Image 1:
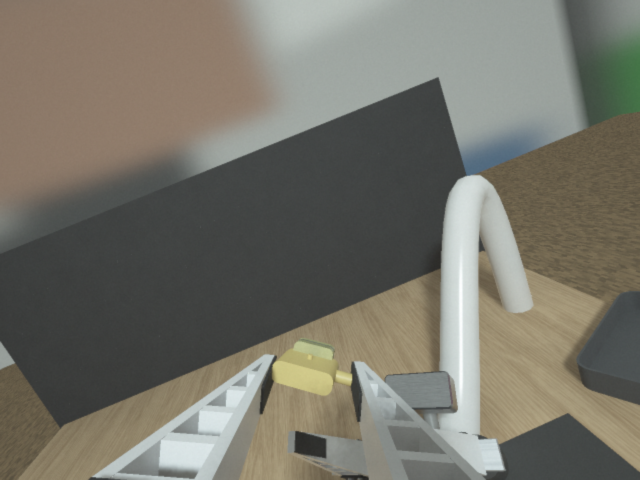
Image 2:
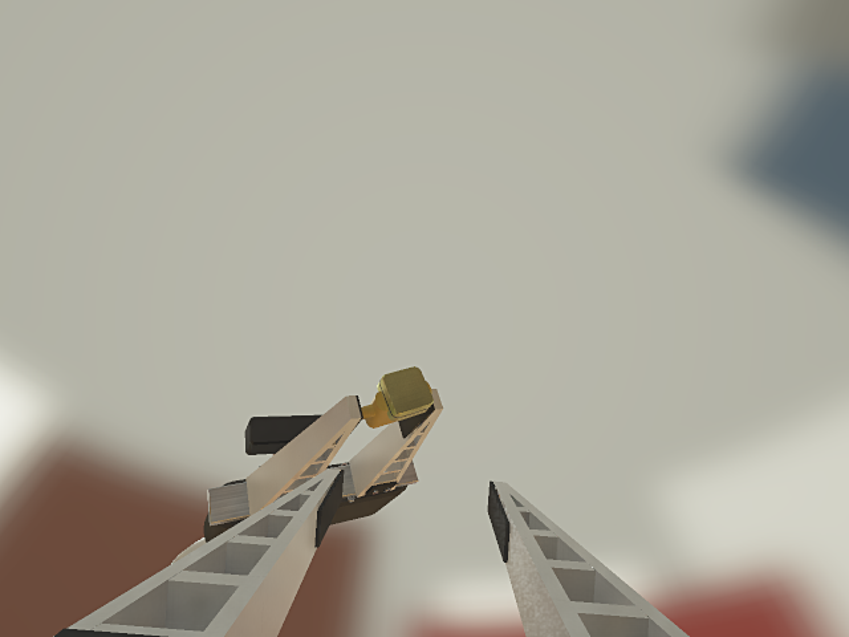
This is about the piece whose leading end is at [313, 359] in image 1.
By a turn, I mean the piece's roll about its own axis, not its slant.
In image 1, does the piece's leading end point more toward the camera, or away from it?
Away
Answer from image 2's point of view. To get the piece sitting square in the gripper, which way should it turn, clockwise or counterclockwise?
Clockwise
